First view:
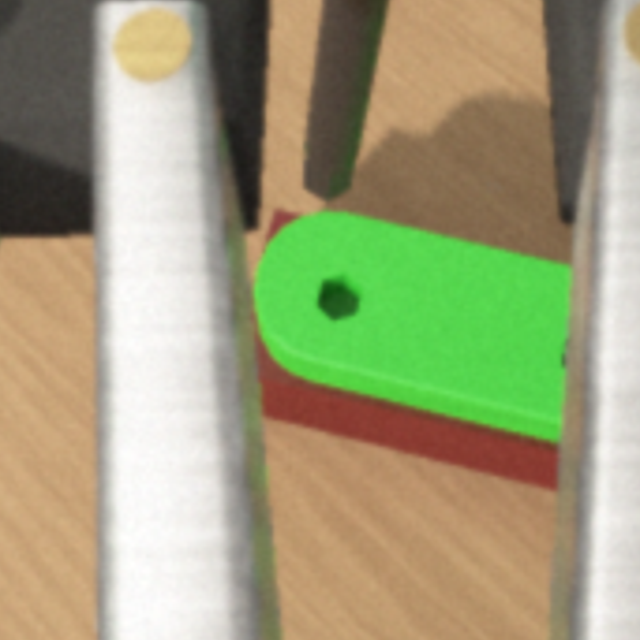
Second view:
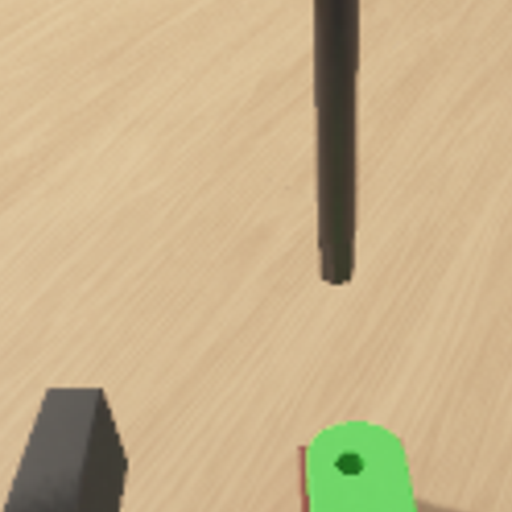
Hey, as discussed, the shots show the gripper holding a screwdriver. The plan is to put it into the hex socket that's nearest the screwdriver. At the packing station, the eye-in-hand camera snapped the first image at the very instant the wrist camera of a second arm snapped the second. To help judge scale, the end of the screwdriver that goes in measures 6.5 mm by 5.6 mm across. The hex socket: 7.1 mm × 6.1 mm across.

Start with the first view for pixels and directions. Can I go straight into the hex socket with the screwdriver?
Not yet. Tilt the screwdriver's rear end 4° to the left and 3° away from the viewer, pivoting on its tip. Roll it 14° clockwise, as seen from its rear end. Move the screwdriver 1.1 mm to the right and 2.9 mm away from the viewer. Then guide it straight in.

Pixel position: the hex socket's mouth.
(339, 297)

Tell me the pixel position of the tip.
(326, 176)

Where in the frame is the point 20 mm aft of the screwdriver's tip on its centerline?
(337, 111)

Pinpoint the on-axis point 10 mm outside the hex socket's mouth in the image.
(338, 272)

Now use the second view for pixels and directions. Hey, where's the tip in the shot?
(337, 275)

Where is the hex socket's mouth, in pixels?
(350, 463)

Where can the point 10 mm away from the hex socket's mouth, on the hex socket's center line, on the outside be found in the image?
(351, 431)

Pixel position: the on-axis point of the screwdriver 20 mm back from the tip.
(336, 184)

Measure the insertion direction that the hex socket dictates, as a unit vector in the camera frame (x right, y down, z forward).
[-0.04, 0.73, 0.68]

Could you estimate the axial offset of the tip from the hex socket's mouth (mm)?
50.8 mm

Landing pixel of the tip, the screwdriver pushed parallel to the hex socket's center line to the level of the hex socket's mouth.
(335, 463)

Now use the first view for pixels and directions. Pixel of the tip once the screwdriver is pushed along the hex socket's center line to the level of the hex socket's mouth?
(332, 319)

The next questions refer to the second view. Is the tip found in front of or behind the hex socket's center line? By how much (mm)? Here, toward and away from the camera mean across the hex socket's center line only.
In front, 0.1 mm

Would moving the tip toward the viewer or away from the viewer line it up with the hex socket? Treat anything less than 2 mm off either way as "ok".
ok
